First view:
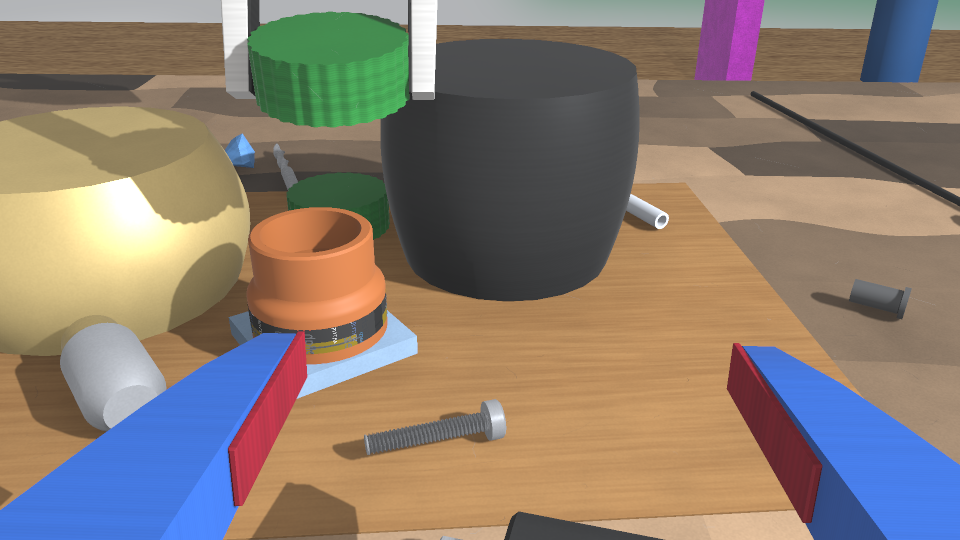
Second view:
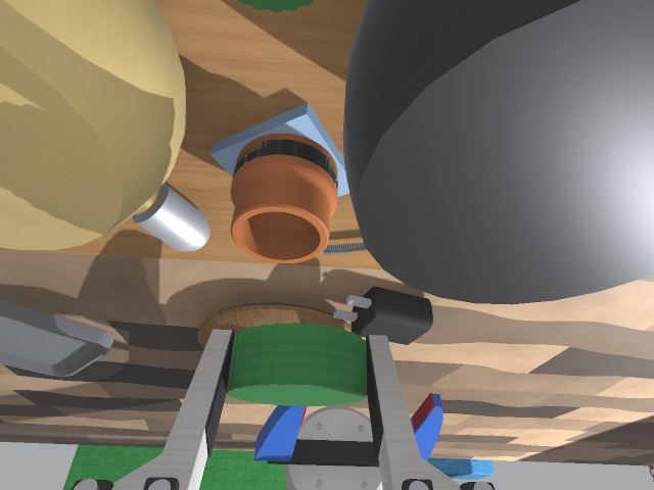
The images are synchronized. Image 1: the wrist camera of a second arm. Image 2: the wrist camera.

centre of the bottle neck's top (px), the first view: x=310, y=230
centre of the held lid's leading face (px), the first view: x=334, y=94
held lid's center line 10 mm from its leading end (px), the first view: x=331, y=62
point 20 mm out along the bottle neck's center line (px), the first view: x=304, y=172
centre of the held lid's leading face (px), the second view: x=300, y=343
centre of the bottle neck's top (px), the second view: x=280, y=237
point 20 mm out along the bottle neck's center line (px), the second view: x=275, y=280
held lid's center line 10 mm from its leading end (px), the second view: x=299, y=372
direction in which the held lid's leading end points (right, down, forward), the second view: [0.01, -0.88, 0.47]
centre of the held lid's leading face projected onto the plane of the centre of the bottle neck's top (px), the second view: x=307, y=239
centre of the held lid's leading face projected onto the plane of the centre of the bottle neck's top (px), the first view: x=345, y=230
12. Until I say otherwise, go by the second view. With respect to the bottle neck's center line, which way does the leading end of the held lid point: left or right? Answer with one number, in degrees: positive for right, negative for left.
-1
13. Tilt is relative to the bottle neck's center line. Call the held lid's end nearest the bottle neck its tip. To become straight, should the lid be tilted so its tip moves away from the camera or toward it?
It should be tilted so its tip moves away from the camera.
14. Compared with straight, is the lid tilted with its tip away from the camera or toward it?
It's tilted with its tip toward the camera.
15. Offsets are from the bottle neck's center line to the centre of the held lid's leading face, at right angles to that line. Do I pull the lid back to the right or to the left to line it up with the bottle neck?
left
